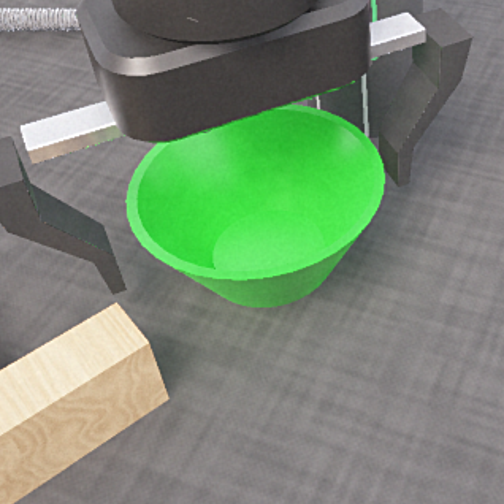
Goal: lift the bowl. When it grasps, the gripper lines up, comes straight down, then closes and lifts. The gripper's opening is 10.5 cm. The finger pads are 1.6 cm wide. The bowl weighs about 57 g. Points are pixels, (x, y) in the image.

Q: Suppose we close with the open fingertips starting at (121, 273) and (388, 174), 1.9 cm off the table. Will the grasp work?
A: Yes.
